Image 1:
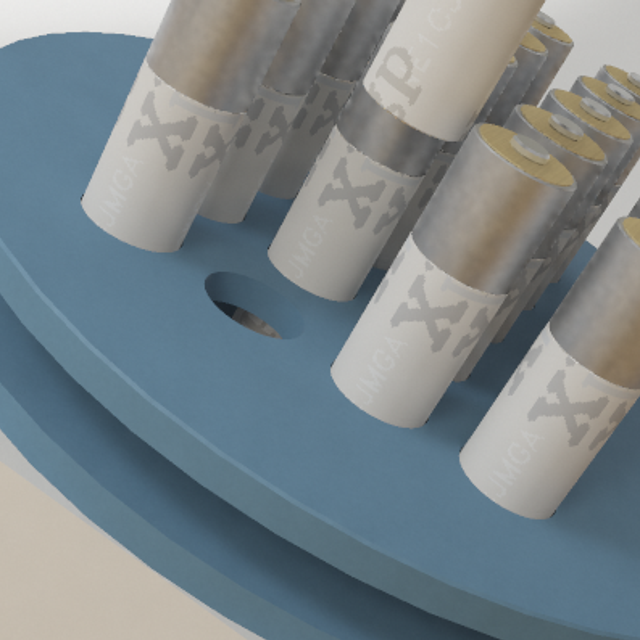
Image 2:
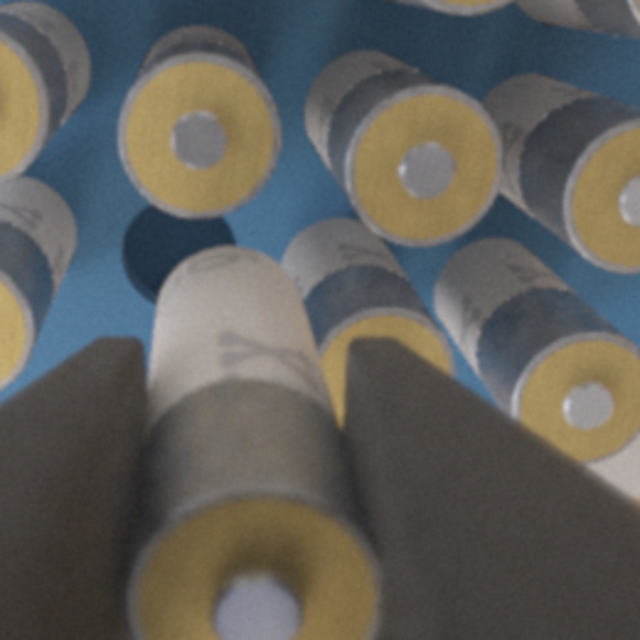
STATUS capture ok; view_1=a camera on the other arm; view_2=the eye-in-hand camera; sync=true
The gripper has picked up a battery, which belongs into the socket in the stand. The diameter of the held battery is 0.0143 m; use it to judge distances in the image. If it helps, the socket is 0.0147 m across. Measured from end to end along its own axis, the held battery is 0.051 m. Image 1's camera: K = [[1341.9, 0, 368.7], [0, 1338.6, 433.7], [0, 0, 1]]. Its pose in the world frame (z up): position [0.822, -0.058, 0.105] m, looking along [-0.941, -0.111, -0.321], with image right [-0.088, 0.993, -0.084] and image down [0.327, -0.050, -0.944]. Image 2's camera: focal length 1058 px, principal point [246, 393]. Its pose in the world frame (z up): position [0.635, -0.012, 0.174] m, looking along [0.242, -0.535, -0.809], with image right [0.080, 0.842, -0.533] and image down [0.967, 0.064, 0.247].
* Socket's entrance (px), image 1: [255, 304]
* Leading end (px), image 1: [412, 111]
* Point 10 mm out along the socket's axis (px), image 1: [288, 243]
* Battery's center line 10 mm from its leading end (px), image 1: [453, 39]
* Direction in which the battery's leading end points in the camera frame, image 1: [-0.47, 0.75, 0.46]
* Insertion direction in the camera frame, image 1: [-0.47, 0.75, 0.46]
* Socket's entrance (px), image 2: [179, 254]
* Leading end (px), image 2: [230, 316]
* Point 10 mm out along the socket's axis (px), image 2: [178, 276]
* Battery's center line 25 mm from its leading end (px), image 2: [239, 419]
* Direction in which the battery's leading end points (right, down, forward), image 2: [-0.04, -0.38, 0.92]
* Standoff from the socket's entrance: 32.5 mm
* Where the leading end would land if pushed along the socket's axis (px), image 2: [222, 235]
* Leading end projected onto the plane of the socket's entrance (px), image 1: [295, 320]
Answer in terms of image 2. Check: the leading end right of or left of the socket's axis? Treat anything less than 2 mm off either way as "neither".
Right
